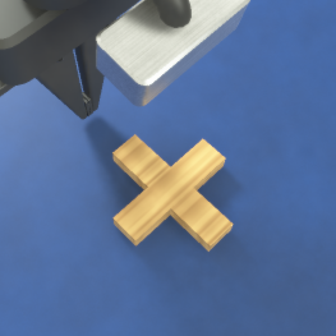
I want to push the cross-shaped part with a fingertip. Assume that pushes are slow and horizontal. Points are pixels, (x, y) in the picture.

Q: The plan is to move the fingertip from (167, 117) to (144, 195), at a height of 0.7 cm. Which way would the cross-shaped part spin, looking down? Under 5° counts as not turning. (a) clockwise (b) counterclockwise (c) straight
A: b
